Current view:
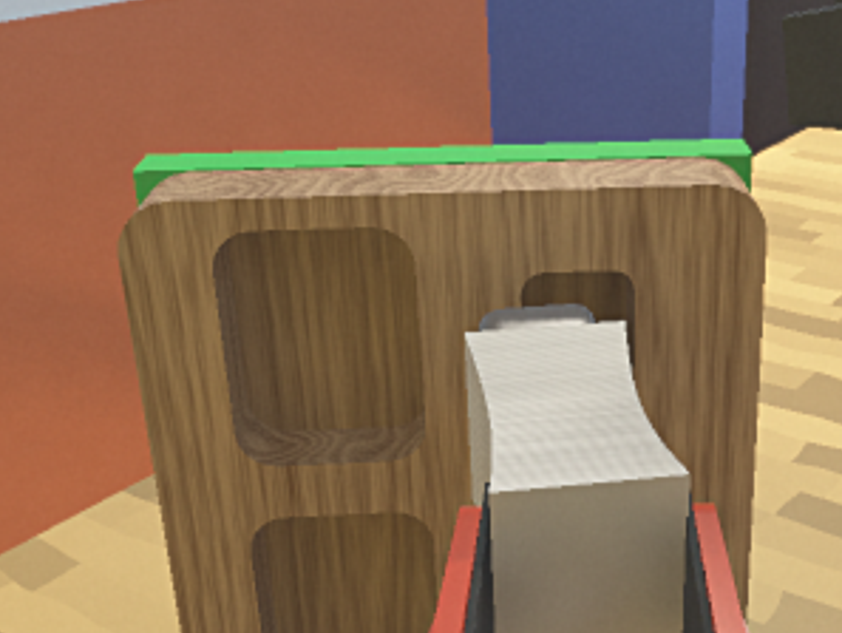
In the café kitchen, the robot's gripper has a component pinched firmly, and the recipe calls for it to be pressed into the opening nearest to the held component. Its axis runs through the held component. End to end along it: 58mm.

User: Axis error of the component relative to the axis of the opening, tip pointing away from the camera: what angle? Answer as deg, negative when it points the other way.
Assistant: -2.7

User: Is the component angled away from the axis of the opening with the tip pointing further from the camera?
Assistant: No

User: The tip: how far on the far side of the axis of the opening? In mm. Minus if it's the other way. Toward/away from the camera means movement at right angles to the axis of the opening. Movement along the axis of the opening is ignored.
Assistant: -0.9

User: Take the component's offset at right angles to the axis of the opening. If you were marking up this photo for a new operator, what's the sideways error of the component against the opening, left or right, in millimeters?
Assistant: Left, 7.9 mm

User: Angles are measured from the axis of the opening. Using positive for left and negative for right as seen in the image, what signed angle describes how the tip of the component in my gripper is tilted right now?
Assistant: 4.3°

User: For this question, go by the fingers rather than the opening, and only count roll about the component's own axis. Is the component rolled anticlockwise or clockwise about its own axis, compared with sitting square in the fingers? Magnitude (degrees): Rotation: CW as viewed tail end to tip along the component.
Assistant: Clockwise, 0.3°

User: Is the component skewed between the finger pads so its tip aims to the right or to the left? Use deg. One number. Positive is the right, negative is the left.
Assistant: -8.7

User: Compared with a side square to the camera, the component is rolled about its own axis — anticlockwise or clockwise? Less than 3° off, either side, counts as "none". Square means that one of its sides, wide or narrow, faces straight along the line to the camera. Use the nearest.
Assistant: Clockwise
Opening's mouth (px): (578, 341)
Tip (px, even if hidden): (536, 372)
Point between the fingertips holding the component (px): (587, 541)
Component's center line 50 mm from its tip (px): (581, 547)
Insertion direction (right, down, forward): [-0.08, -0.39, 0.92]
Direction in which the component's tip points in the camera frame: [-0.16, -0.42, 0.89]
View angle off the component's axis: 28.9°
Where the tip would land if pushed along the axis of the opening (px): (534, 342)
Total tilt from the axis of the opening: 5.1°
